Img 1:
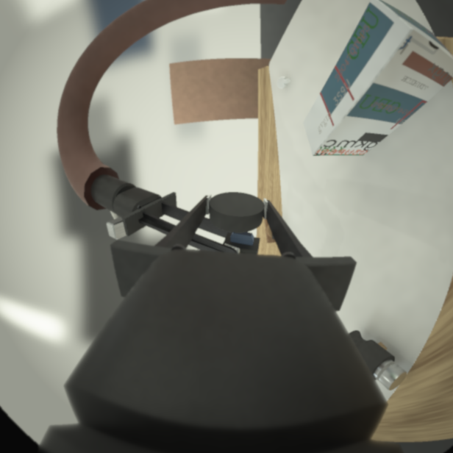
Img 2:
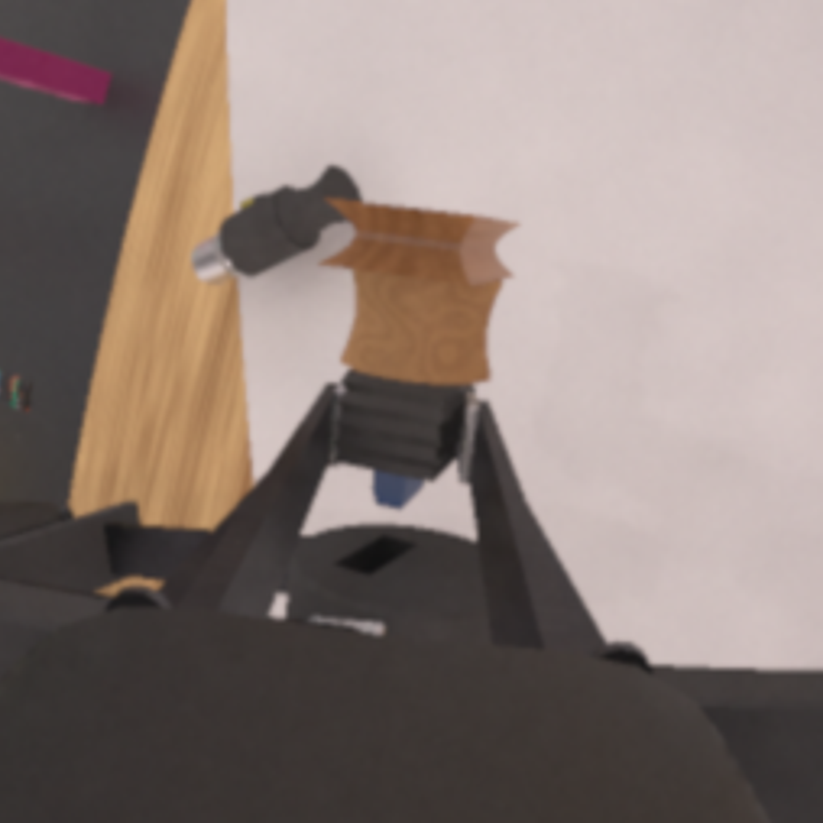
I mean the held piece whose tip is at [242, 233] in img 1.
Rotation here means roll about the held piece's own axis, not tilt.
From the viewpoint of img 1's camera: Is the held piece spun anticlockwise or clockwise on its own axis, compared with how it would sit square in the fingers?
anticlockwise
